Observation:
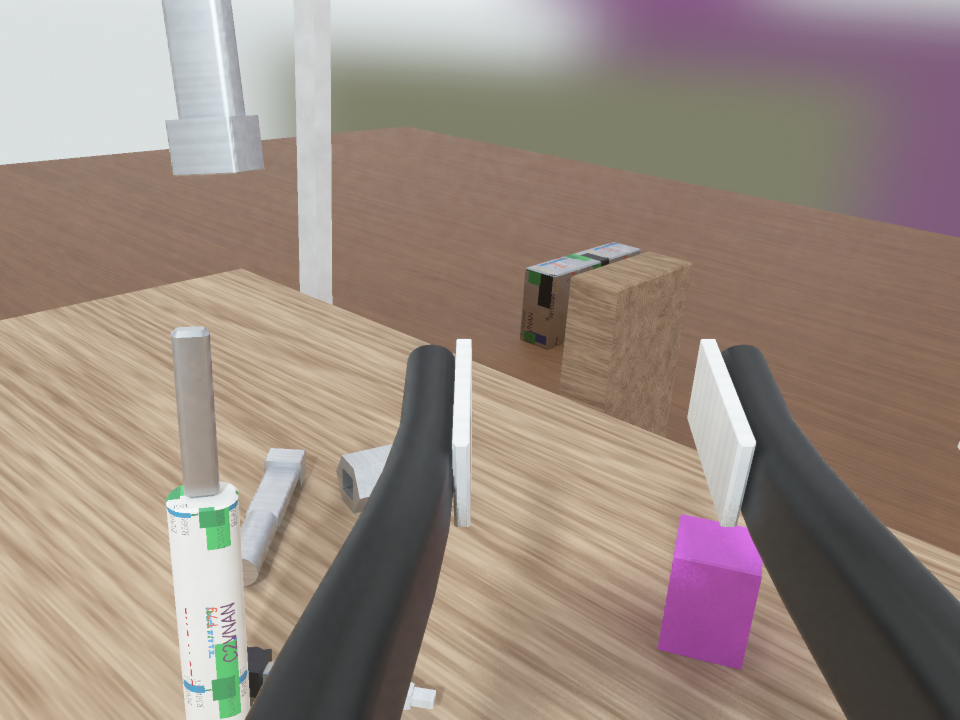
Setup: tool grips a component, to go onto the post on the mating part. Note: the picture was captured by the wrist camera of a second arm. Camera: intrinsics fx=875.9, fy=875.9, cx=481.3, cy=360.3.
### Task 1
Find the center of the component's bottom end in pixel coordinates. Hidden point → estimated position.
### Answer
[219, 172]
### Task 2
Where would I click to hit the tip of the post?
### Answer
[190, 328]
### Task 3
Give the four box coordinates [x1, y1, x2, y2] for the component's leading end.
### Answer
[171, 169, 266, 176]
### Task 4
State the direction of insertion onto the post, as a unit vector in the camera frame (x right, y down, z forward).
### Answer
[-0.06, 0.92, 0.39]
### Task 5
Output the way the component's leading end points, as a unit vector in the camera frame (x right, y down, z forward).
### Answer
[0.06, 0.96, 0.27]
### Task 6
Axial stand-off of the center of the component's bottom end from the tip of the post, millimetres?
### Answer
32.4 mm
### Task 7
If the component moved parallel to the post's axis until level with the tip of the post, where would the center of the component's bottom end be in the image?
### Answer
[228, 324]
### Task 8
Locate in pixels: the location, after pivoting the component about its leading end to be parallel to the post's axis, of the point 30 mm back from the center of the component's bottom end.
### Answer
[210, 11]
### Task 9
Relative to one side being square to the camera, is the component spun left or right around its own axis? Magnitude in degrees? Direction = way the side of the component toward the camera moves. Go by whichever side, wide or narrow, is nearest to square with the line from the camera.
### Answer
Left, 33°
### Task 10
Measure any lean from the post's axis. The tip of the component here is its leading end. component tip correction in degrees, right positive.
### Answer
-4
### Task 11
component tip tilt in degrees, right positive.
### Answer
4
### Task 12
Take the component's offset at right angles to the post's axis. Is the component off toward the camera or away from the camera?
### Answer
away from the camera
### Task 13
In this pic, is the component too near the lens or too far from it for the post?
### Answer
Too far
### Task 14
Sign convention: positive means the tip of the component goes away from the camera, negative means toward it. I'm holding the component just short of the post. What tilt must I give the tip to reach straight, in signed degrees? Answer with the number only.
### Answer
9
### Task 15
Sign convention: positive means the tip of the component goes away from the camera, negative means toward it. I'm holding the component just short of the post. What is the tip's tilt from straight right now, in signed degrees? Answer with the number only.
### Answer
-9
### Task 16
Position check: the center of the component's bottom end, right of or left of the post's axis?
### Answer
Right
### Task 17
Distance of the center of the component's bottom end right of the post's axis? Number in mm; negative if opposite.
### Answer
+7.8
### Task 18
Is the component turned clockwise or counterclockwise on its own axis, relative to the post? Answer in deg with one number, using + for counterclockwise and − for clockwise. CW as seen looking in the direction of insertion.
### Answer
-33
